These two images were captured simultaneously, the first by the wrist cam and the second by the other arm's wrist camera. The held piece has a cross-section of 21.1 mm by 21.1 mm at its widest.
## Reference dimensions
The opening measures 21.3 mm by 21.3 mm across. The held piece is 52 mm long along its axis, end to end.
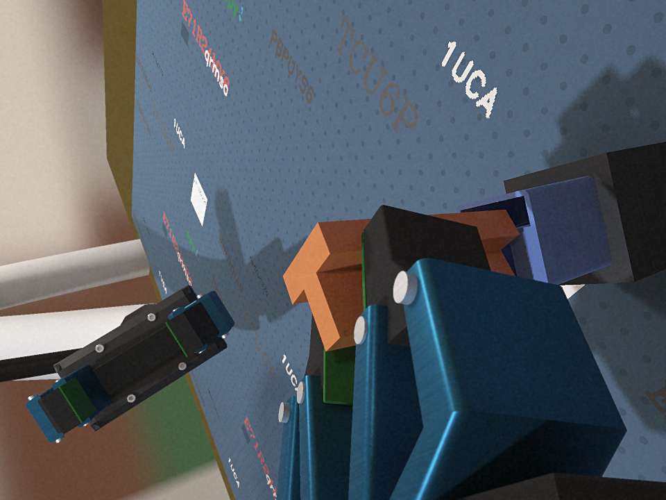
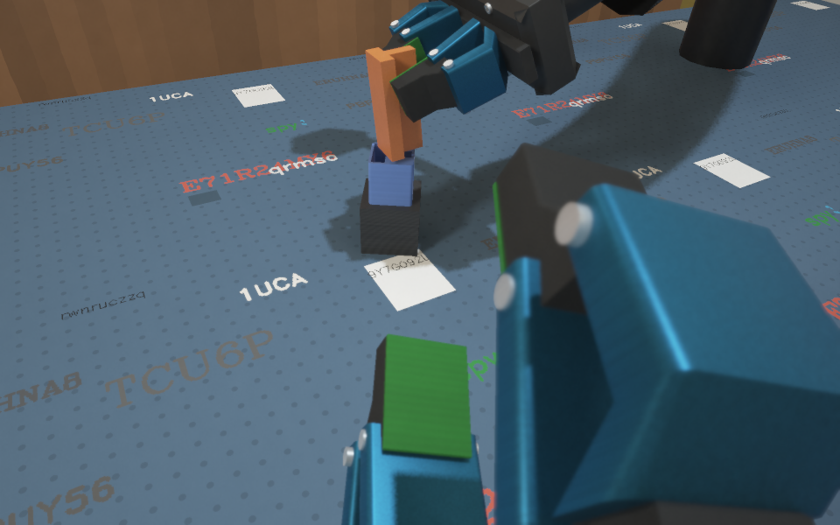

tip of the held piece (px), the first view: x=498, y=268
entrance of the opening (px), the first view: x=498, y=244
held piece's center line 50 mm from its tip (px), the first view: x=325, y=294
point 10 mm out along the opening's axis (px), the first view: x=470, y=252
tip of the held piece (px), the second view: x=402, y=149
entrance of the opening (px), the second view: x=392, y=153
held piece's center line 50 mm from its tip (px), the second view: x=393, y=56
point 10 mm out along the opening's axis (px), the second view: x=392, y=136
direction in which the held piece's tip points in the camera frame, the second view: [0.07, 0.78, 0.62]
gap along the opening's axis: 2.7 mm
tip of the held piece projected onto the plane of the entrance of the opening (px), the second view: x=402, y=153
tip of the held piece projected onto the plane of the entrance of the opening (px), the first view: x=505, y=266
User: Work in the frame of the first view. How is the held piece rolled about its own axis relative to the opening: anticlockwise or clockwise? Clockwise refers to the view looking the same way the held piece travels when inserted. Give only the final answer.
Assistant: anticlockwise
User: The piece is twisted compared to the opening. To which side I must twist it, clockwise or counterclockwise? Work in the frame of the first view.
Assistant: Clockwise
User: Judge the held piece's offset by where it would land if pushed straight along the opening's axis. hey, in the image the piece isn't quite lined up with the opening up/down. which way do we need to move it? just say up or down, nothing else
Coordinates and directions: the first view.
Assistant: up
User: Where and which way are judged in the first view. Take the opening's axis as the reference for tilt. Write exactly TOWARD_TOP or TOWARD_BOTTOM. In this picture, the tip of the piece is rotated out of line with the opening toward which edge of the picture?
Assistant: TOWARD_BOTTOM
